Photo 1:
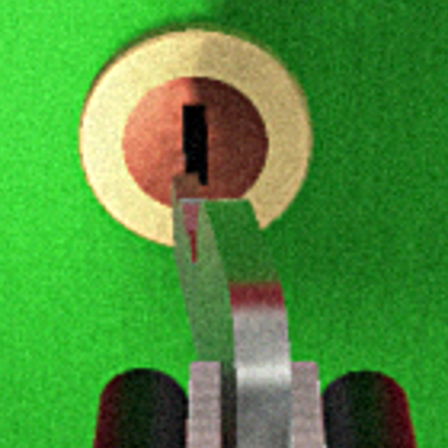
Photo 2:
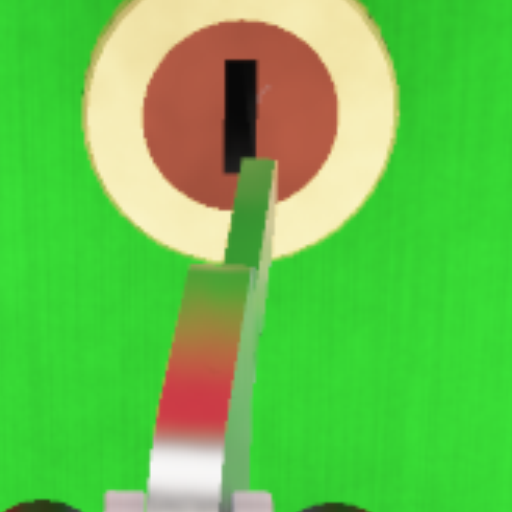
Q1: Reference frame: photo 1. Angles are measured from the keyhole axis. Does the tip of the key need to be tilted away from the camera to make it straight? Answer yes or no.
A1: no
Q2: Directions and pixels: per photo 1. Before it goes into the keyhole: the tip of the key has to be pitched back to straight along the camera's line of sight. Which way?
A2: Toward the lens
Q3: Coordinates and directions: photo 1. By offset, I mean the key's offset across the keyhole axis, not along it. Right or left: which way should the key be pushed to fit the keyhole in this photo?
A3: It should be pushed to the right.
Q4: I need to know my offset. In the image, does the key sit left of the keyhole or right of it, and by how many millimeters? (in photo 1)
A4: Left of it, 1 mm
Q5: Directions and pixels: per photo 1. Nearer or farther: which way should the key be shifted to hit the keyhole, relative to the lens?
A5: Farther
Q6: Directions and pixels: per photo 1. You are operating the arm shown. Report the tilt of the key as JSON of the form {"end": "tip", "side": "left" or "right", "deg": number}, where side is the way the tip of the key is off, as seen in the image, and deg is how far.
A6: {"end": "tip", "side": "left", "deg": 6}
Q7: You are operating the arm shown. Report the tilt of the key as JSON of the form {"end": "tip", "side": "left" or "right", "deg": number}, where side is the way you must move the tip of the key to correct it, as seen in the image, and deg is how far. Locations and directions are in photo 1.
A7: {"end": "tip", "side": "right", "deg": 6}
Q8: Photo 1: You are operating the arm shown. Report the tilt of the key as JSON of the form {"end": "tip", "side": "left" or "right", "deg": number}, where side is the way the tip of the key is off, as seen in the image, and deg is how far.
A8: {"end": "tip", "side": "left", "deg": 6}
